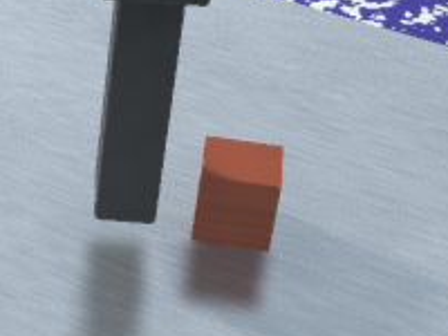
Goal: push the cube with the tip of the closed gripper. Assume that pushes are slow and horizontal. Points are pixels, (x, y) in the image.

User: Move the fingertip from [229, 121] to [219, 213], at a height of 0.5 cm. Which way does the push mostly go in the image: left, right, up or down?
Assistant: down

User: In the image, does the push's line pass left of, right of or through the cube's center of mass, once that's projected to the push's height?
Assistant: Left of it

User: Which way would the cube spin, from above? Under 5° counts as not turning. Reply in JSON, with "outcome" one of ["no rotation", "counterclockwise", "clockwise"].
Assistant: {"outcome": "counterclockwise"}
